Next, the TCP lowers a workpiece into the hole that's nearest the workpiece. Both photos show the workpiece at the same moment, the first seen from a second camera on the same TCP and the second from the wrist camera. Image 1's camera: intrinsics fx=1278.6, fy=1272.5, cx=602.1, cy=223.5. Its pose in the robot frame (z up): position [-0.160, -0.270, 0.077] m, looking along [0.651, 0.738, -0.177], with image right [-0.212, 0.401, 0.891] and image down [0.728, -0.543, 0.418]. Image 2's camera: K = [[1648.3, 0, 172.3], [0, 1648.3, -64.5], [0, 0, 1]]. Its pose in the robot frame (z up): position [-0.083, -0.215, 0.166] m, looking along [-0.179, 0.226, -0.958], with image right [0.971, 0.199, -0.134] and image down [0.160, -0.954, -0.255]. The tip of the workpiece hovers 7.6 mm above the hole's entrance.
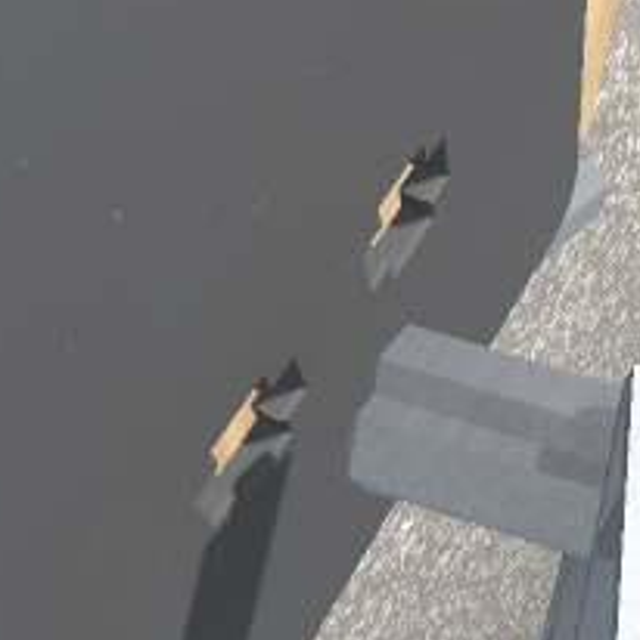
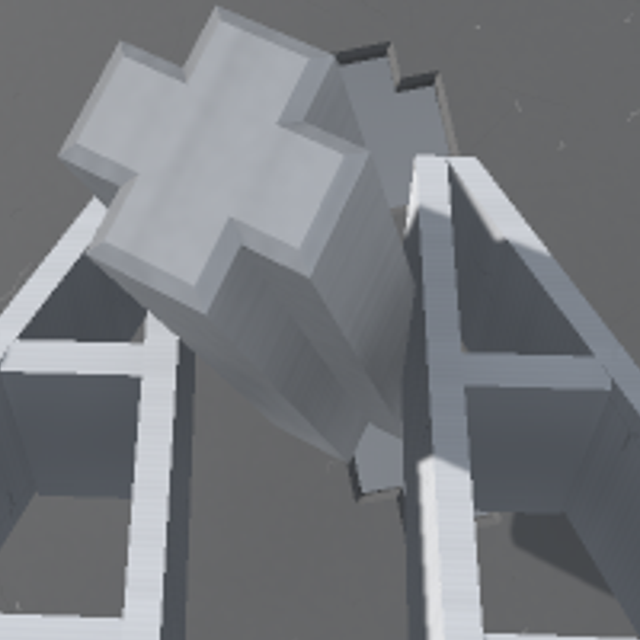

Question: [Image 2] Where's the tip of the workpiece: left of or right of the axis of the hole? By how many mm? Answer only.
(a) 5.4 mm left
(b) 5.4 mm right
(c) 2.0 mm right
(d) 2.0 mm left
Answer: a
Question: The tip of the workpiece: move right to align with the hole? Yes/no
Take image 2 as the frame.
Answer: Yes
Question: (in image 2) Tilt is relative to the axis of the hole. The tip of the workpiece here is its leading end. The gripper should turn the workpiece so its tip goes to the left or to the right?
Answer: So the tip goes to the left.
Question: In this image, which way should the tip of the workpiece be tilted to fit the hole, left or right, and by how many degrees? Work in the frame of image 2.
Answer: Left, 4 degrees
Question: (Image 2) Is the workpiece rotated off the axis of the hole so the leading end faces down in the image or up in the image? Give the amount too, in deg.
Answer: Down, 9°
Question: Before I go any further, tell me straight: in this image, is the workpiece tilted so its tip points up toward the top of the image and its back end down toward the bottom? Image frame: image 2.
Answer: No
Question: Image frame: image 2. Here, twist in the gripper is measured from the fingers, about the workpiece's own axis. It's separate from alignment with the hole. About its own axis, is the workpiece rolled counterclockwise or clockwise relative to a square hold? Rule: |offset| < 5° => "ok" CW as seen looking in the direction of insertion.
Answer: Clockwise
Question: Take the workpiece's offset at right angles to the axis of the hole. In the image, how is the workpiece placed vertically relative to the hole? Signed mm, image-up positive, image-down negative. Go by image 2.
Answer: +4.7 mm
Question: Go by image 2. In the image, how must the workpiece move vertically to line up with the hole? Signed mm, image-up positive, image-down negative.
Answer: -4.7 mm
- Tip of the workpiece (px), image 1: (375,403)
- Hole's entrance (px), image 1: (254,442)
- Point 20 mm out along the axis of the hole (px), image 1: (490,567)
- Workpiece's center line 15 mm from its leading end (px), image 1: (574,464)
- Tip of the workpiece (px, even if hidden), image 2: (350,368)
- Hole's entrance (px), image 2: (433,438)
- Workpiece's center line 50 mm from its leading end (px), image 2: (218,166)
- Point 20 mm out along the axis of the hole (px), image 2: (439,451)
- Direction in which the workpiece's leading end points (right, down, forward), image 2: [0.20, 0.40, 0.90]
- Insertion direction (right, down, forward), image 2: [0.13, 0.26, 0.96]
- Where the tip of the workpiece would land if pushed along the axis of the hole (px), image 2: (353,369)
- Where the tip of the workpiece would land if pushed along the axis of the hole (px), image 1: (286,357)
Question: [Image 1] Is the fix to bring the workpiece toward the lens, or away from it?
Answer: Away from the lens, 3.1 mm.
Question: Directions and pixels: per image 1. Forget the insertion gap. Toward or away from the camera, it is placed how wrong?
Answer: Too much toward the camera
